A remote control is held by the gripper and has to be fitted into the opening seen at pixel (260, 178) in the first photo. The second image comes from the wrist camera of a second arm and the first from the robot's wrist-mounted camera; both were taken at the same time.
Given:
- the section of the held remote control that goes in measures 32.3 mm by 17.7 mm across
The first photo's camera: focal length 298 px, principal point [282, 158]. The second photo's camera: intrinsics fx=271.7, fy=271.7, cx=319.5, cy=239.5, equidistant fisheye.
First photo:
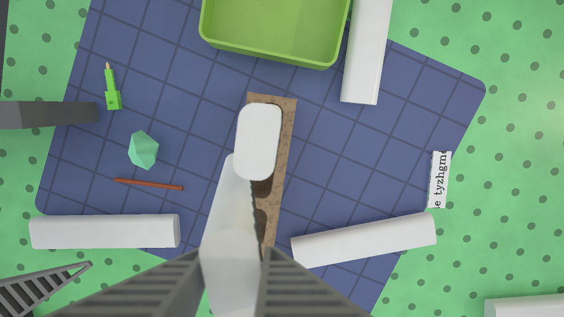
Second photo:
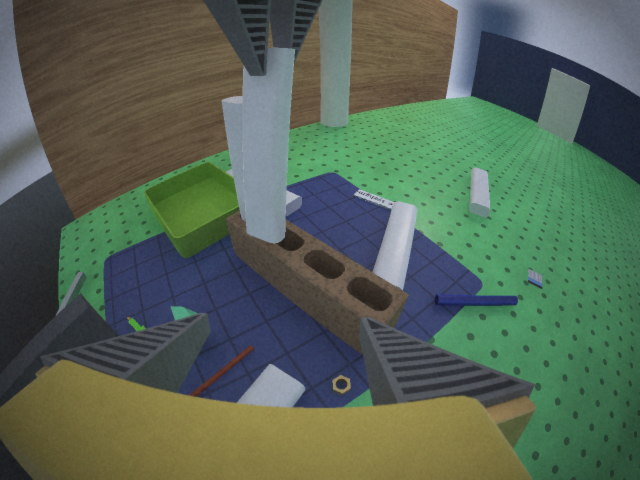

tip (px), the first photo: [238, 173]
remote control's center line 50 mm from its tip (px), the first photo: [237, 193]
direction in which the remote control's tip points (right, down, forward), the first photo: [-0.13, -0.19, 0.97]
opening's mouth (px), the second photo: [285, 237]
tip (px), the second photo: [265, 233]
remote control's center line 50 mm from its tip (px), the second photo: [264, 175]
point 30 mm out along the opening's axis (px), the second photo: [283, 209]
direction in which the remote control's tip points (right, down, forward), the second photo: [-0.09, 0.80, 0.59]
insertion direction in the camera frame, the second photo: [-0.01, 0.74, 0.67]
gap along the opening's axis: 13.4 mm
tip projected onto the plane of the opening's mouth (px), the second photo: [267, 245]
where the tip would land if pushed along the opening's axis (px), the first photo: [241, 169]

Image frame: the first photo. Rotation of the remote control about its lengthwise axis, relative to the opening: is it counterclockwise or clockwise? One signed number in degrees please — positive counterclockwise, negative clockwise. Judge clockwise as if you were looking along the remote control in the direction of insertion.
17

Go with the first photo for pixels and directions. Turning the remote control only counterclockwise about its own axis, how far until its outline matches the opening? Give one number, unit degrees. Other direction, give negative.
-17

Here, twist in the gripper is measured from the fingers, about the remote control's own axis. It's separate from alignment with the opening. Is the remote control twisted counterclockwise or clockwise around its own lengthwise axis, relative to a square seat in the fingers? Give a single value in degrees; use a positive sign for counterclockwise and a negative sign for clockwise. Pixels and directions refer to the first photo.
8

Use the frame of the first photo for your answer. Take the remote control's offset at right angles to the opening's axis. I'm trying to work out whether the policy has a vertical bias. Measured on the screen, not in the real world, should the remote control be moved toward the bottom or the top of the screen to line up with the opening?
Bottom

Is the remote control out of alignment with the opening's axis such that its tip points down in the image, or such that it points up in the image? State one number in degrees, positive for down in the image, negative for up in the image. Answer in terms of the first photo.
-1

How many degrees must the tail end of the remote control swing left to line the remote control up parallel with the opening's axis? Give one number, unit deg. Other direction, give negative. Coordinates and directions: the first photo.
7

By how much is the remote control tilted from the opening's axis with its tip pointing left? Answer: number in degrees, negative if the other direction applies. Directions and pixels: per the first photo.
7

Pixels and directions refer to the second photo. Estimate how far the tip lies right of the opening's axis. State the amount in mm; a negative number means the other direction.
-16.1

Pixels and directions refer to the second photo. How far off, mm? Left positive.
16.1 mm

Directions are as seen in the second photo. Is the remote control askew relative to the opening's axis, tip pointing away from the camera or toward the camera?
toward

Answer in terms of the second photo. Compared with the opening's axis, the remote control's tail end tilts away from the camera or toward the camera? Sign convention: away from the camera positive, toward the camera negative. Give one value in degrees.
5
